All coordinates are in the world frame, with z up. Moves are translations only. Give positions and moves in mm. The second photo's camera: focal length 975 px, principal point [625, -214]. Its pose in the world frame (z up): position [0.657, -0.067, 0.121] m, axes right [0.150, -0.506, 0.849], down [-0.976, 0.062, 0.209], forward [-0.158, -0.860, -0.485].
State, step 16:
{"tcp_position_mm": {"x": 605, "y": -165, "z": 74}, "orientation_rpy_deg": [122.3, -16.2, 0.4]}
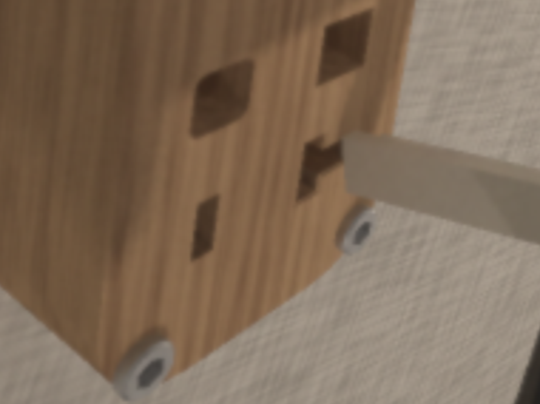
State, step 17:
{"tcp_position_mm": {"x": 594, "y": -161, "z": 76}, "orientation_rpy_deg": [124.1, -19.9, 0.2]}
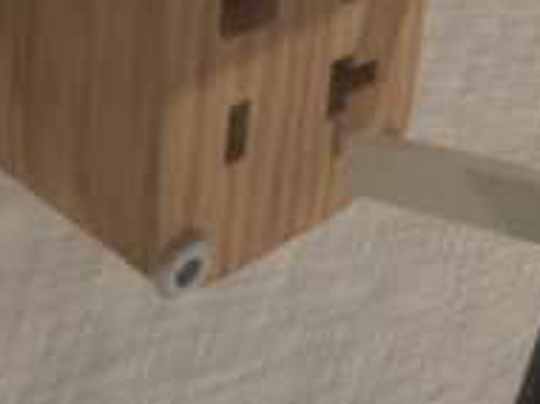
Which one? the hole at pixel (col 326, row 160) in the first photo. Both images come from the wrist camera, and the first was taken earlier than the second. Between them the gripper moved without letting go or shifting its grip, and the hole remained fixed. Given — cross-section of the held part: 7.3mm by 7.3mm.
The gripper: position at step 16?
{"x": 605, "y": -165, "z": 74}
